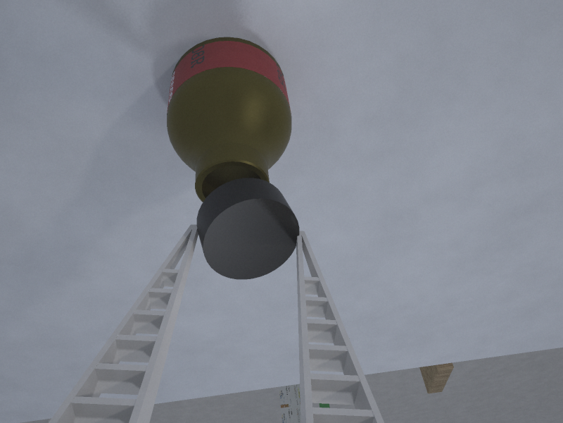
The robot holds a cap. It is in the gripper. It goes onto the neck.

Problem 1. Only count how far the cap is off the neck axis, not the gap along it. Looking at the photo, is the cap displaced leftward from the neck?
No

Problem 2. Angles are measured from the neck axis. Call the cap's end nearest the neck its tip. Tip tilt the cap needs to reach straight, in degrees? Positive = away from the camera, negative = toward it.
-14.2°

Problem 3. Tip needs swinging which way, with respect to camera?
Toward the camera.

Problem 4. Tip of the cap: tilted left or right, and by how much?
Left by 11.6°

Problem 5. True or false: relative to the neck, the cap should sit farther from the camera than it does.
False

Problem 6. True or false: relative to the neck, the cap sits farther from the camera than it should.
True

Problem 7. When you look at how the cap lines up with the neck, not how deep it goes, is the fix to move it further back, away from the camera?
No
